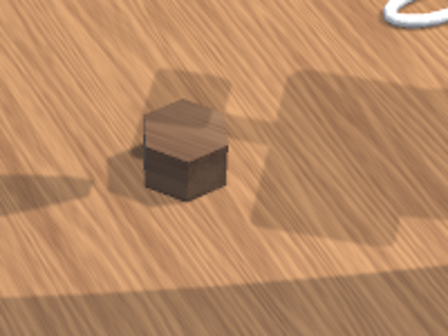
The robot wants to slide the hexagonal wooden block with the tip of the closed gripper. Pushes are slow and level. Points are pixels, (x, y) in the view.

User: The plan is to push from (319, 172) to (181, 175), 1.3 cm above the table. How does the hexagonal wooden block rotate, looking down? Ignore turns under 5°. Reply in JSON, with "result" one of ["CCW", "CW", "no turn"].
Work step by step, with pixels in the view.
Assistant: In the view, it goes mostly left.
The center of mass is at (184, 150).
The push's line passes below the center of mass.
Pushing left, below the center of mass, turns it clockwise.
Answer: {"result": "CW"}
